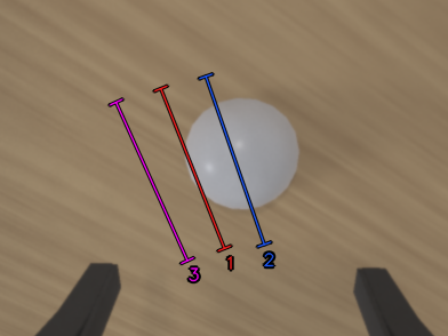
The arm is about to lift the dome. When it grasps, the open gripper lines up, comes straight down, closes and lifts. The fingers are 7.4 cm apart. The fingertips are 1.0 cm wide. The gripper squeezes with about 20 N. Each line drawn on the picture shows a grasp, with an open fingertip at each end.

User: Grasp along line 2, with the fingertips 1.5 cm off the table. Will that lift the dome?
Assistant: No
